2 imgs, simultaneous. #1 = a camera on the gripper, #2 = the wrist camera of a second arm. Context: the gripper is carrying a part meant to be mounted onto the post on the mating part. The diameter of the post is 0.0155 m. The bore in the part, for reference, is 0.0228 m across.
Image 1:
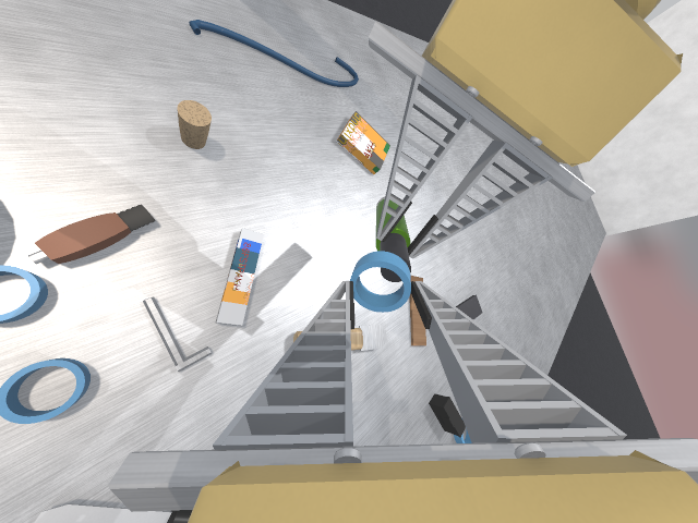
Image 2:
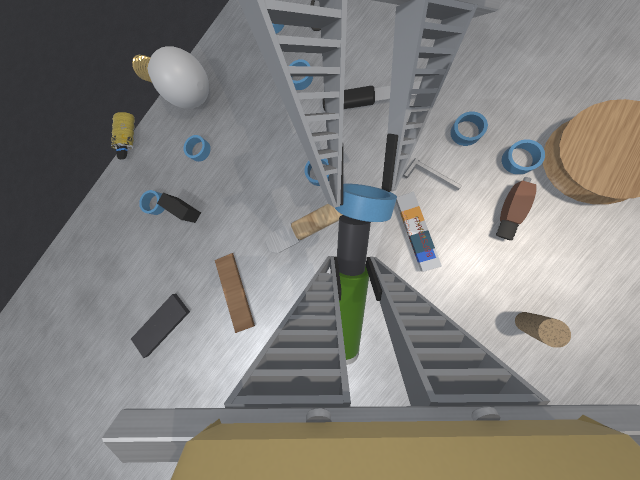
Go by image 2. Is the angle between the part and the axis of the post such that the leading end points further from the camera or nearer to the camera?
nearer
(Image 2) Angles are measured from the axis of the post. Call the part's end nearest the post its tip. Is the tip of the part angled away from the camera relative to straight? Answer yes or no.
no
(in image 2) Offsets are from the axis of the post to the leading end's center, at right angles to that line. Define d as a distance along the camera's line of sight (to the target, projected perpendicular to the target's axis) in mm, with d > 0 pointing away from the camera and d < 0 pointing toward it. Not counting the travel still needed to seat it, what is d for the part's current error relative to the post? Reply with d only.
7.0
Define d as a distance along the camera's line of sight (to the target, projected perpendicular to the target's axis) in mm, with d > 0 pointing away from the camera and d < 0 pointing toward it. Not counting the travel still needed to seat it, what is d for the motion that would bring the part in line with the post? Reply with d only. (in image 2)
-7.0
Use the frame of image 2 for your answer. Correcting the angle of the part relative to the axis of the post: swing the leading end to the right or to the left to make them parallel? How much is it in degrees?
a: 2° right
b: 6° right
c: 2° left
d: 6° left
b
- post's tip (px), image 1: (395, 270)
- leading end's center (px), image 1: (381, 276)
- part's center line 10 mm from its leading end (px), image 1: (379, 287)
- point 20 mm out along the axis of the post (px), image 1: (398, 295)
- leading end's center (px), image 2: (362, 211)
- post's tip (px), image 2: (354, 218)
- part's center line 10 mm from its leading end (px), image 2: (366, 192)
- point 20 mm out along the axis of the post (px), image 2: (358, 176)
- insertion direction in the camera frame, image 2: [-0.03, 0.90, 0.44]
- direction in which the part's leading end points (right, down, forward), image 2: [-0.14, 0.90, 0.42]
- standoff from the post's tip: 1.8 mm
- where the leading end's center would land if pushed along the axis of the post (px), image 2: (362, 214)
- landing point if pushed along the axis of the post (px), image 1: (381, 274)
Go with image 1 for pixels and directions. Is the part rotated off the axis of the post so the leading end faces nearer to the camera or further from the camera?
further
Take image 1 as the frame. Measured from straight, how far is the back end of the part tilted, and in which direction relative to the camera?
4°, toward the camera
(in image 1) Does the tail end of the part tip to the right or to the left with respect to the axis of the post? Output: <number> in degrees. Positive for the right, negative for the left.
-5
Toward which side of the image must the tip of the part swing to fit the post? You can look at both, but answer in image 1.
Left
